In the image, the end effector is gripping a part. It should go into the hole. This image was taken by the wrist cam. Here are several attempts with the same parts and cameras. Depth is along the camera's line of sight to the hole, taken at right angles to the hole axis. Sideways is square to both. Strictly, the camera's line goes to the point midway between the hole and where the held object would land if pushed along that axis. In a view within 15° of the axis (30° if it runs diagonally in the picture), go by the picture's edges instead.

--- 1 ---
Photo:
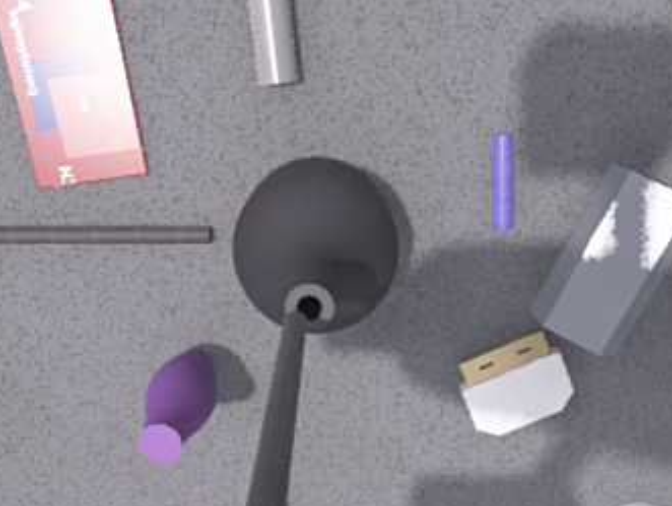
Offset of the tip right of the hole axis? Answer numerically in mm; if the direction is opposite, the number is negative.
-3

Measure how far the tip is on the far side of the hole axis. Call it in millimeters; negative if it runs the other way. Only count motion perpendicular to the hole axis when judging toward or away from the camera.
4

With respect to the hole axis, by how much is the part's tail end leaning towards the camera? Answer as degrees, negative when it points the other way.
0

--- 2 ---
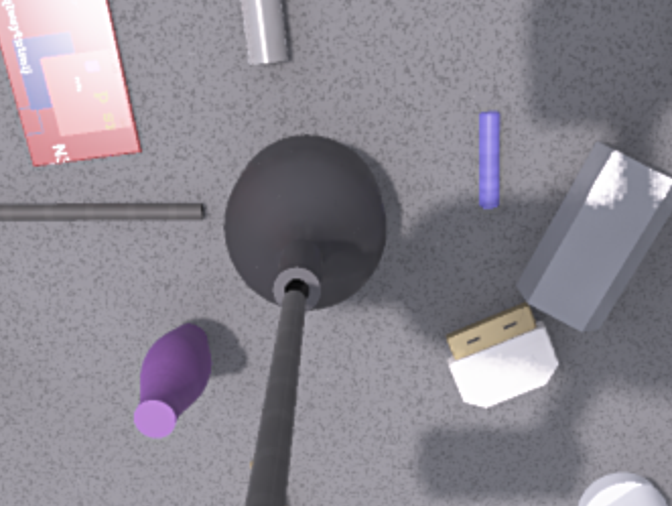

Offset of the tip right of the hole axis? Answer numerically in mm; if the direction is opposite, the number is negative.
0

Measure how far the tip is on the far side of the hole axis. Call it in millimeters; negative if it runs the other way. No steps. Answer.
0

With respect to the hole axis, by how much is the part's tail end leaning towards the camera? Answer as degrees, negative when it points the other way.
0

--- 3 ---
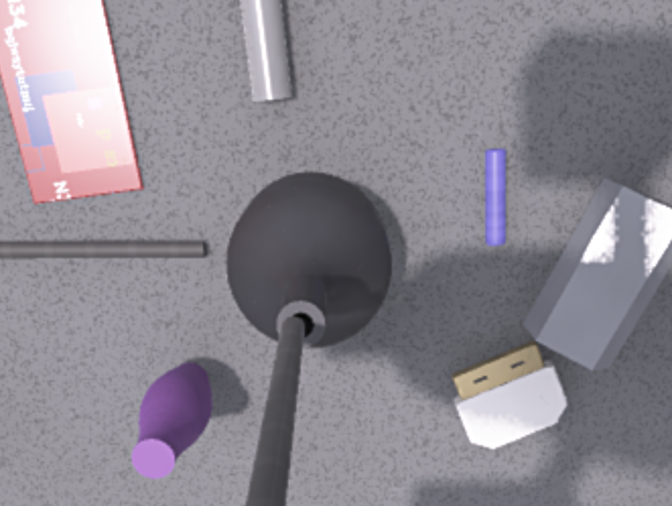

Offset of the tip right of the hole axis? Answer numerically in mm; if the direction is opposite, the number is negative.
-2

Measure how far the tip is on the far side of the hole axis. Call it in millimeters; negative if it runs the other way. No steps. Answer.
1

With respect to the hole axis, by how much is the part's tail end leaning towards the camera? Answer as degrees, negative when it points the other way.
0

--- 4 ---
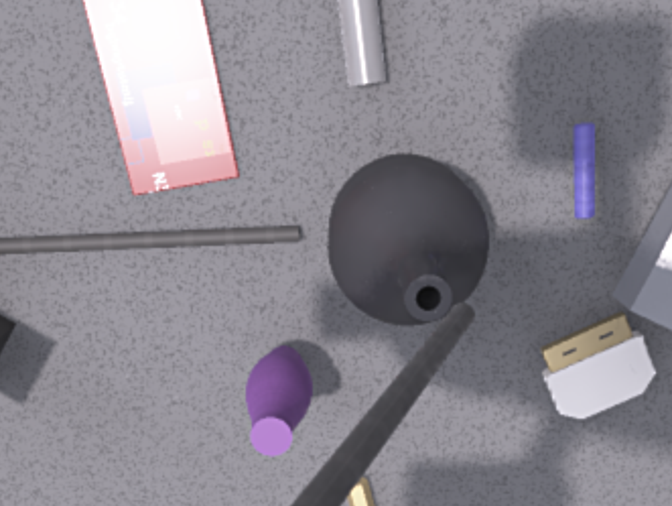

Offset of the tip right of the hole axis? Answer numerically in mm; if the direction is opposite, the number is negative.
6

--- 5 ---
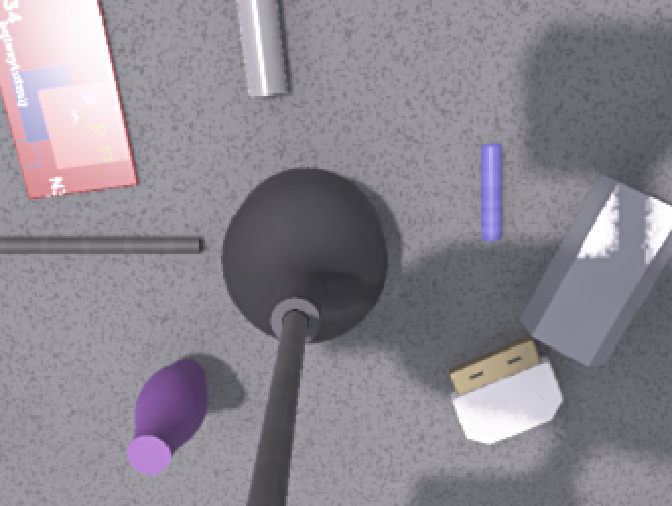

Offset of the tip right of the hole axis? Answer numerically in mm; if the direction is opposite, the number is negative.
0

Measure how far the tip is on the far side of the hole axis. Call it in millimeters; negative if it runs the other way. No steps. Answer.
0

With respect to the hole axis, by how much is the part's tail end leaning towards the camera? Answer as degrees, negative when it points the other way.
0

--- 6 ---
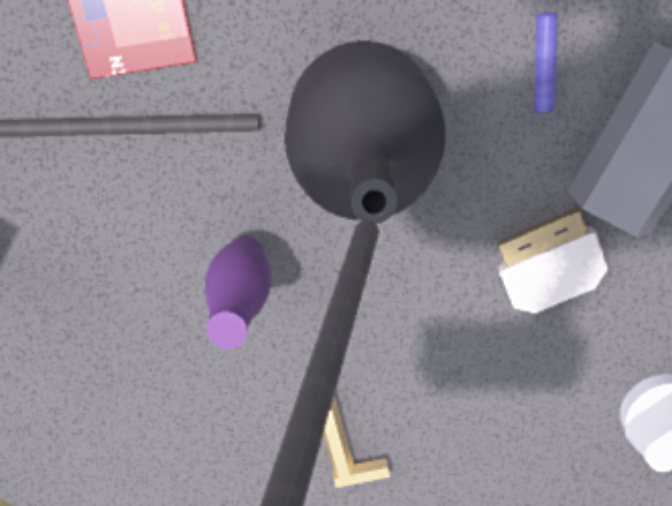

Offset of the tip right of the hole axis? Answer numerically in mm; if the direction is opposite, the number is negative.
-3

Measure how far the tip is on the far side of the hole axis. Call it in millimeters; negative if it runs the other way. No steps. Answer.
-2

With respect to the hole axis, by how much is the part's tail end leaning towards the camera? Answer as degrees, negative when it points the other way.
-2

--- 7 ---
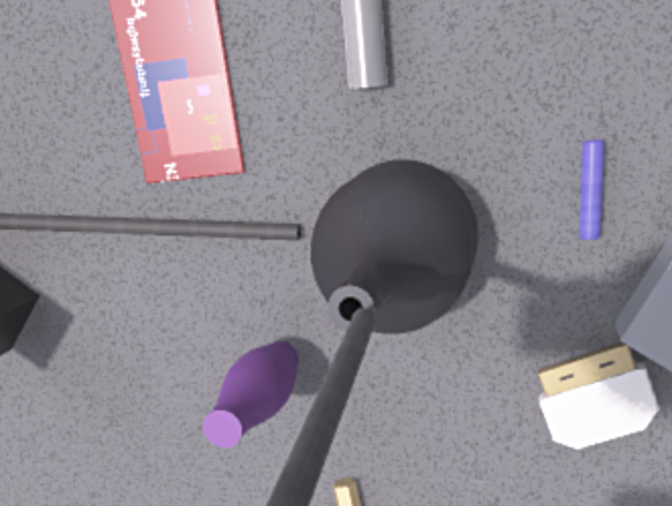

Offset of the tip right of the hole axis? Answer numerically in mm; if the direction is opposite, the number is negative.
5

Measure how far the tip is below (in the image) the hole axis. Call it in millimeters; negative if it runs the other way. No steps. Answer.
0

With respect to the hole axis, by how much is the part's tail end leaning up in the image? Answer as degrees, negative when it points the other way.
0
